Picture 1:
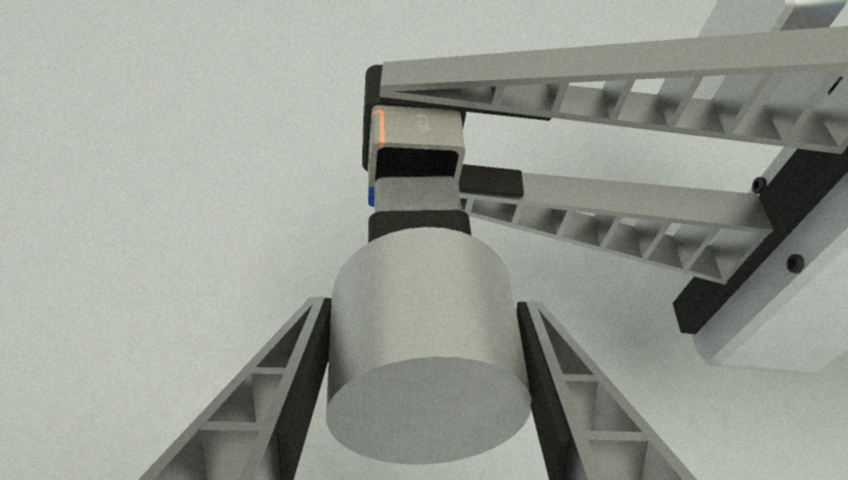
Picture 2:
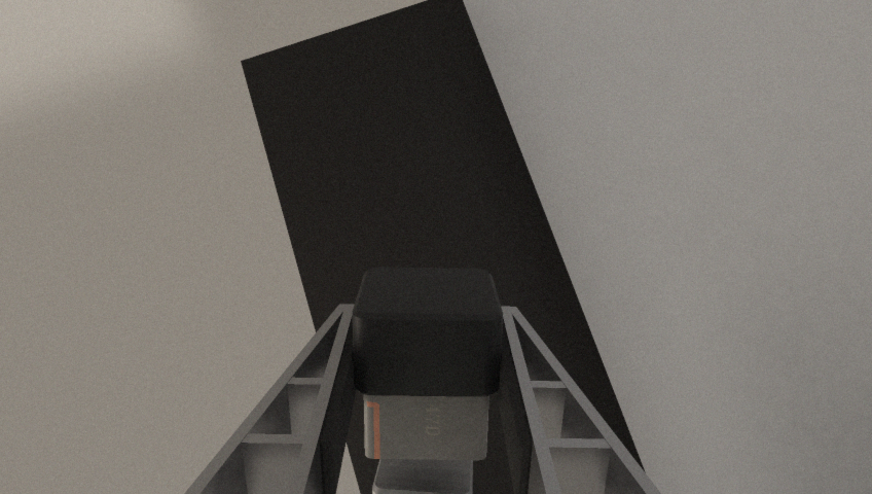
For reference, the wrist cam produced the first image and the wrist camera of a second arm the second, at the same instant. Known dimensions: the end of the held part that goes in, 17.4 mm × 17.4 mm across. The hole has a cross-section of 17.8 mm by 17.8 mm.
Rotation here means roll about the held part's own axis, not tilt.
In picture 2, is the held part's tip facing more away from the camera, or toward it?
toward
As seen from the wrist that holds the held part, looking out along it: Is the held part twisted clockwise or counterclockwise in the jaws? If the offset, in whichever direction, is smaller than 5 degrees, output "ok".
ok
